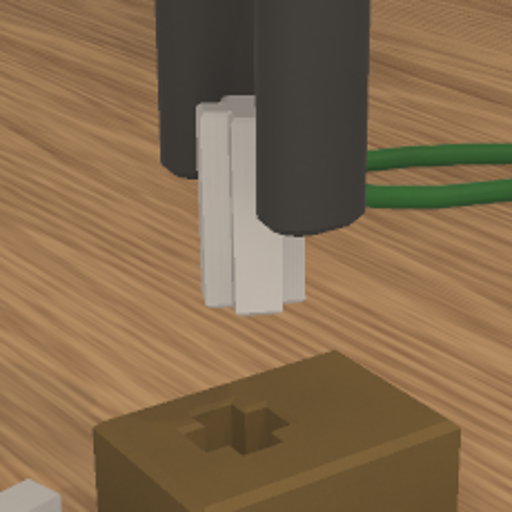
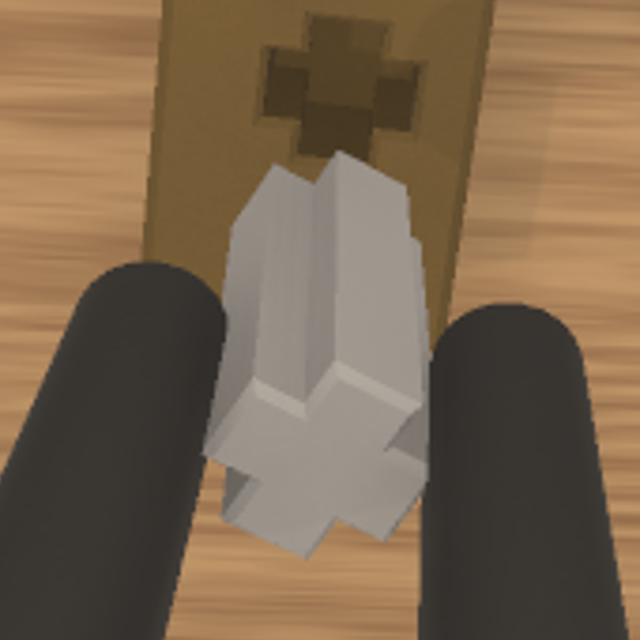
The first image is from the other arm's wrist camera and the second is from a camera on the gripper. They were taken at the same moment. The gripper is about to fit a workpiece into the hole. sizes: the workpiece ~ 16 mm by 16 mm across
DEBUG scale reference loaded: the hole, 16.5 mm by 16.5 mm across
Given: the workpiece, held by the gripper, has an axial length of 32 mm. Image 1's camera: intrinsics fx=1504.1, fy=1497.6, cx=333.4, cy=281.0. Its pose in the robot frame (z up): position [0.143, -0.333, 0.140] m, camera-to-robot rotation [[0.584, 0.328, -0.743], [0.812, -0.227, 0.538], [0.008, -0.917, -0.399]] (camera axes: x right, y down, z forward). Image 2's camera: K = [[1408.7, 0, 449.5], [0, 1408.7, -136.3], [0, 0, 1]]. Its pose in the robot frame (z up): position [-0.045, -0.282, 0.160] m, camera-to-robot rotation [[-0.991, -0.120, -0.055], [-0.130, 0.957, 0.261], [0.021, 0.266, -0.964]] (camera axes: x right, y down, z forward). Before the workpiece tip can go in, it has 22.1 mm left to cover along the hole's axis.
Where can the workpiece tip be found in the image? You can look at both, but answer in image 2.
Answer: (327, 229)
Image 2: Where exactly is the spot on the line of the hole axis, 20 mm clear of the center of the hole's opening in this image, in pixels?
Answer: (329, 183)
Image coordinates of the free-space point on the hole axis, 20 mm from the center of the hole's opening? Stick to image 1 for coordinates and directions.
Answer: (235, 316)
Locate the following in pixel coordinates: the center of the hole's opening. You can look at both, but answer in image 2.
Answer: (340, 94)
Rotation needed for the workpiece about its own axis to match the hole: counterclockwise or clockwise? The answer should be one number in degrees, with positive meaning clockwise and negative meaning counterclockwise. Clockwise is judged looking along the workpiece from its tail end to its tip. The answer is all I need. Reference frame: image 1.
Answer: -26
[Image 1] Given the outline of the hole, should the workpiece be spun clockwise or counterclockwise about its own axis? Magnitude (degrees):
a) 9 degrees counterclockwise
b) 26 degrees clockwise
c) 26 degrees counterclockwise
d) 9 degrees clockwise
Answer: c
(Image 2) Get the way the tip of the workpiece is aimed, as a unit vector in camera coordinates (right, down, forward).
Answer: [-0.07, -0.30, 0.95]
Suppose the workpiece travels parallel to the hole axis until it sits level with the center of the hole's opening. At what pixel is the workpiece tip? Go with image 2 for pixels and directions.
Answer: (339, 125)
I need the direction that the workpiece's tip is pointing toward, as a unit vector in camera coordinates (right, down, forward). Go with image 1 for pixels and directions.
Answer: [0.00, 0.94, 0.35]
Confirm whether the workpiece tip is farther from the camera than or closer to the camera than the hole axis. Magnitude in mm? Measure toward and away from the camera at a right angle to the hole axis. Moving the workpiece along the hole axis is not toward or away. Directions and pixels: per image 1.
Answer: farther, 2.2 mm
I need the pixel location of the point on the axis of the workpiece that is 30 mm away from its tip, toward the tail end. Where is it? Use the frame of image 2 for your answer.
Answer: (321, 449)
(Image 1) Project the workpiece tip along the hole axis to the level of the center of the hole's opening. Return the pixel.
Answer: (255, 418)
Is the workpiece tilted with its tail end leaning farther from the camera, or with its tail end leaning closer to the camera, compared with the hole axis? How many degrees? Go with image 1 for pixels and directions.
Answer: farther, 3 degrees
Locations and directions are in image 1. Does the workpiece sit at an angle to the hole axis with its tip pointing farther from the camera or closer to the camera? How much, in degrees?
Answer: closer, 3 degrees
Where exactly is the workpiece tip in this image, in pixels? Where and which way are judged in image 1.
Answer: (253, 298)
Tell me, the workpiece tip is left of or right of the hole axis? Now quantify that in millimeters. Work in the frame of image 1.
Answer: right, 2.9 mm
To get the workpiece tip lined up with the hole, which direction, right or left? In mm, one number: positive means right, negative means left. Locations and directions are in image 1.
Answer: -2.9
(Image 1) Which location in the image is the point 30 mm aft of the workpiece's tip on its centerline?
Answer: (249, 119)
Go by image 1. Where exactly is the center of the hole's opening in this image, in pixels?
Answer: (237, 425)
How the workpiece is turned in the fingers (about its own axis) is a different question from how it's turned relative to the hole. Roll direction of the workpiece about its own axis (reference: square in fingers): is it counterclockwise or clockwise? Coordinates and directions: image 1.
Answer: clockwise
